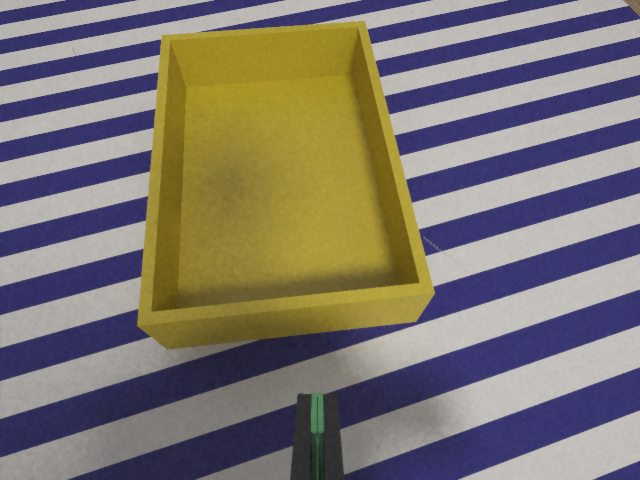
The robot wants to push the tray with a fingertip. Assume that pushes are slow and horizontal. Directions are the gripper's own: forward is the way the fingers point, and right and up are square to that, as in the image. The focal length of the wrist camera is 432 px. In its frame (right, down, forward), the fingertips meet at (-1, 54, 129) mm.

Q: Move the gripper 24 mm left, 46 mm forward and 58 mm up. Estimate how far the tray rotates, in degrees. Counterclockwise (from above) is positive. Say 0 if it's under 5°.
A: -9

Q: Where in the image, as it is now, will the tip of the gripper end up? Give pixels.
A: (254, 208)

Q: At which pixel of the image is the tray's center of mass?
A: (278, 173)

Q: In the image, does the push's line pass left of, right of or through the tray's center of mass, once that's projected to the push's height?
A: Left of it

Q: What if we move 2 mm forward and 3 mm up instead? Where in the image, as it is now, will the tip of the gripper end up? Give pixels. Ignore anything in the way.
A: (317, 405)

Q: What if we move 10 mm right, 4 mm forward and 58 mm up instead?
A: (353, 225)

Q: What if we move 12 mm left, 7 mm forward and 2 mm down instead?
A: (277, 412)
